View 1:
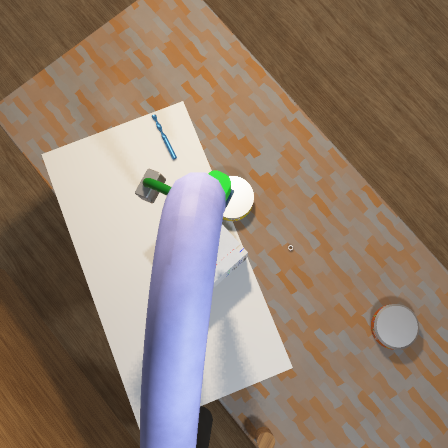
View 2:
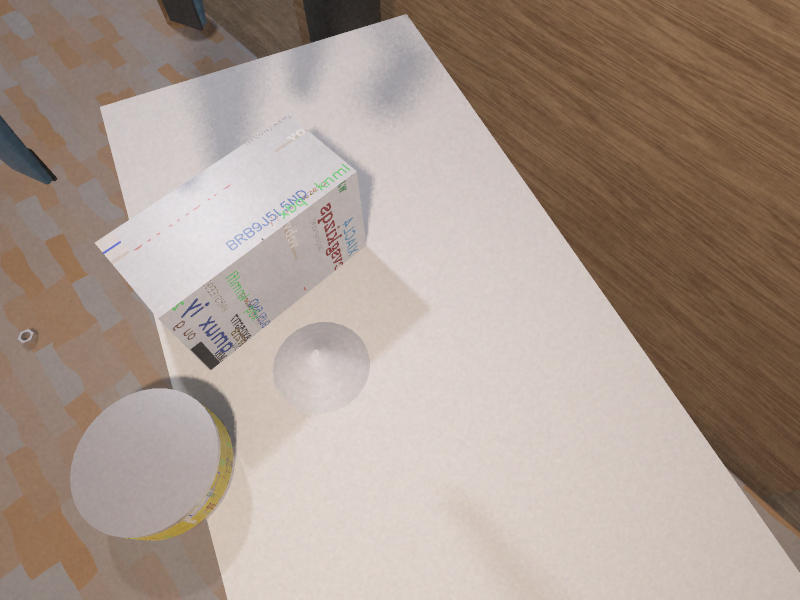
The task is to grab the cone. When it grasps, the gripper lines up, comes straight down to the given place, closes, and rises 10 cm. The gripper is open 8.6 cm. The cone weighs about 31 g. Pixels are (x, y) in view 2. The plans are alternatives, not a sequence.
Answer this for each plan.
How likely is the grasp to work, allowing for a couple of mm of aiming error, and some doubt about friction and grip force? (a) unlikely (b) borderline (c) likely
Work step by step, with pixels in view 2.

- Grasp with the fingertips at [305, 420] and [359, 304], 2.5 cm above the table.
Way in: clear.
Between the pads: nothing. They close 0.1 cm to the side of it.
Answer: a

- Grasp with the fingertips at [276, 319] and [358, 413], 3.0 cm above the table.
Way in: clear.
Between the pads: nothing. They close 0.3 cm short of it.
Answer: a
